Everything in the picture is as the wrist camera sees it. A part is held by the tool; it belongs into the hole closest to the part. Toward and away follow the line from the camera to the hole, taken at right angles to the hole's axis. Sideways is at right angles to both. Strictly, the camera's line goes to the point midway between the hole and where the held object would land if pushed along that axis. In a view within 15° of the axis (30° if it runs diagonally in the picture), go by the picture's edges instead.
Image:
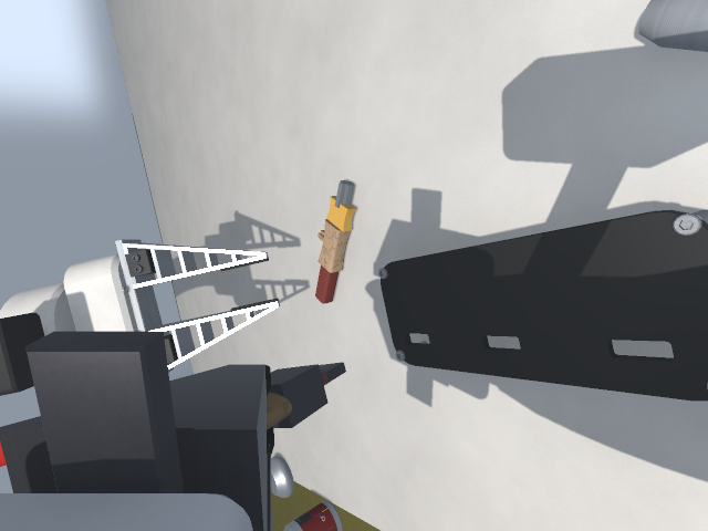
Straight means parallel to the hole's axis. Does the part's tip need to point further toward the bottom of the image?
Yes
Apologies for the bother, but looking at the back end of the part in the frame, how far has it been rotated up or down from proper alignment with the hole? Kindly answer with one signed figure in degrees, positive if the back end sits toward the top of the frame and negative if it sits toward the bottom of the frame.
-5.3°
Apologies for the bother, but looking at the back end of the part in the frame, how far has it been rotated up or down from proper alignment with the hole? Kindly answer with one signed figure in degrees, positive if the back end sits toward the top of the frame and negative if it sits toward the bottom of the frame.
-5.3°
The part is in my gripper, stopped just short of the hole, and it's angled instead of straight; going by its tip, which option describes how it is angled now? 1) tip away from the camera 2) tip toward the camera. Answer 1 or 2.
1
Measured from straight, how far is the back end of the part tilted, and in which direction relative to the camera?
20.5°, toward the camera
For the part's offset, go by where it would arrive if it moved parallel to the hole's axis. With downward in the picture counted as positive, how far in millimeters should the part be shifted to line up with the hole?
+3 mm
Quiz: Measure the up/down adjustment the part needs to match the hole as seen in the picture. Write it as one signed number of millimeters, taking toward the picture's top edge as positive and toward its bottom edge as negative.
-3 mm
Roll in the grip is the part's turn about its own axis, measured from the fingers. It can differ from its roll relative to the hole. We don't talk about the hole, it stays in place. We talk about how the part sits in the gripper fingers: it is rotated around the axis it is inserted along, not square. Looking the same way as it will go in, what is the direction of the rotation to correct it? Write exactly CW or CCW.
CW
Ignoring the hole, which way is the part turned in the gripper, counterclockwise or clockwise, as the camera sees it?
It's turned counterclockwise in the gripper.
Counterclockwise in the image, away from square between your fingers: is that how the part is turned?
Yes
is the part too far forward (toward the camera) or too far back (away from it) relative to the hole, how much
too far forward, 6 mm
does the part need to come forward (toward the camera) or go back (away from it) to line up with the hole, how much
back, 6 mm
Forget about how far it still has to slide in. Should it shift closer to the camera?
No
